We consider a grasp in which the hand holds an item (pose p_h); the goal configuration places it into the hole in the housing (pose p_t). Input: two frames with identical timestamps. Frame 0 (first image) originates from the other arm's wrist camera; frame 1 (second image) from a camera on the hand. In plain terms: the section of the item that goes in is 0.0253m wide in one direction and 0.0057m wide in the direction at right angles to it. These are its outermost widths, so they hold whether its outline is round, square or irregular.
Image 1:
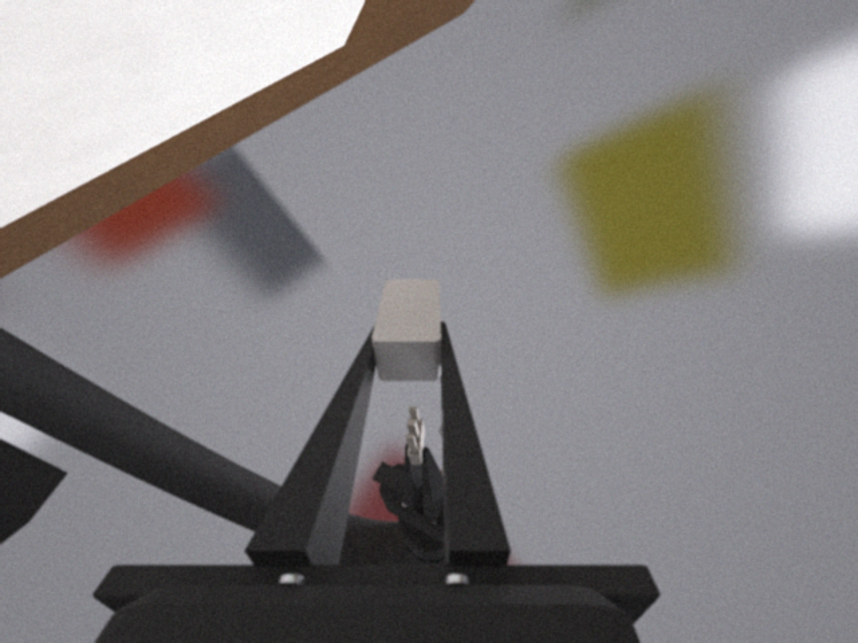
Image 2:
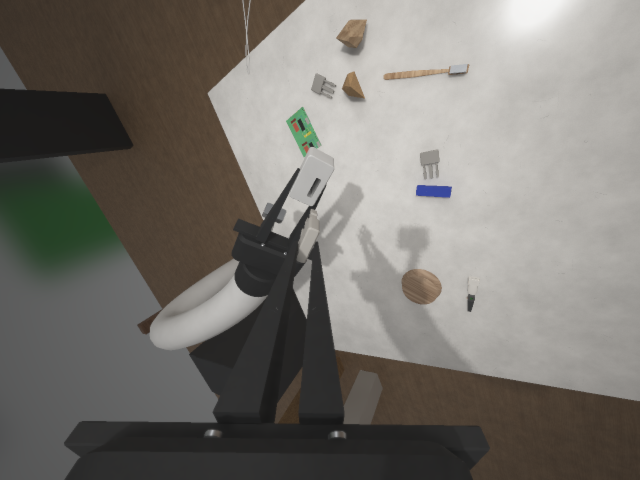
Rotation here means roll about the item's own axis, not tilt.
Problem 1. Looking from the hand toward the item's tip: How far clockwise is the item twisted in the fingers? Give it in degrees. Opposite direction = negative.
23
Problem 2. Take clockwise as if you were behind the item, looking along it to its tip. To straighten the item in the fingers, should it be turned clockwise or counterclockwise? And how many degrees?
23° counterclockwise
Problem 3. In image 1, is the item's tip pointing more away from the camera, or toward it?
Toward
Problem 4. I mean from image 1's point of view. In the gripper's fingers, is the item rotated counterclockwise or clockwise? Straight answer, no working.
Counterclockwise
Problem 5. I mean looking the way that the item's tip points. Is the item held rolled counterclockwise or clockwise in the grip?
Clockwise
